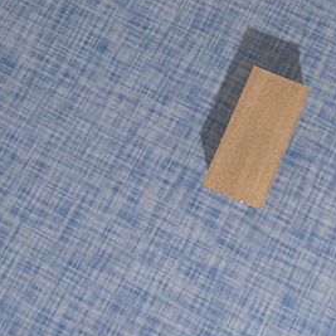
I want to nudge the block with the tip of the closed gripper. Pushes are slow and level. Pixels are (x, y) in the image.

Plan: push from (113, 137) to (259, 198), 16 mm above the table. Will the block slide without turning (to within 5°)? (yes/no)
no
